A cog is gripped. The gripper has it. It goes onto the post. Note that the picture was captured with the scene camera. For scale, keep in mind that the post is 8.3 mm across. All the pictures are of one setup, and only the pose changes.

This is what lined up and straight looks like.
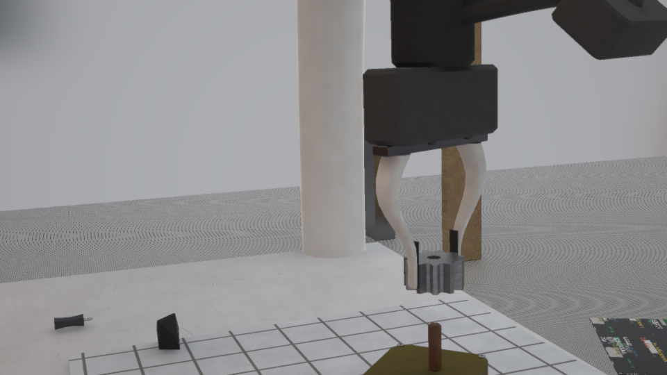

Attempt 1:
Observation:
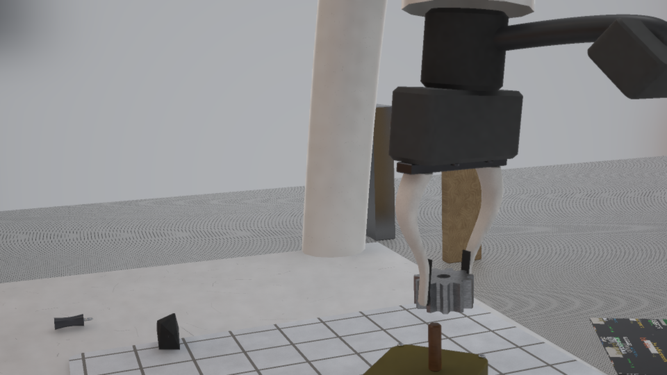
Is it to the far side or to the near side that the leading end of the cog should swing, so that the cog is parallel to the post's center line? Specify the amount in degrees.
near side, 1°

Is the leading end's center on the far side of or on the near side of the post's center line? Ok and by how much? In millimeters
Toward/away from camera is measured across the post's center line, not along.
far side, 5.6 mm

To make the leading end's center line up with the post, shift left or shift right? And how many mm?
left, 6.0 mm

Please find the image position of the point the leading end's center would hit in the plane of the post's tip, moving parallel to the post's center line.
x=444, y=321

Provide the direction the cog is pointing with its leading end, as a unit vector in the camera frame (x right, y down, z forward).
[0.04, 0.98, 0.17]
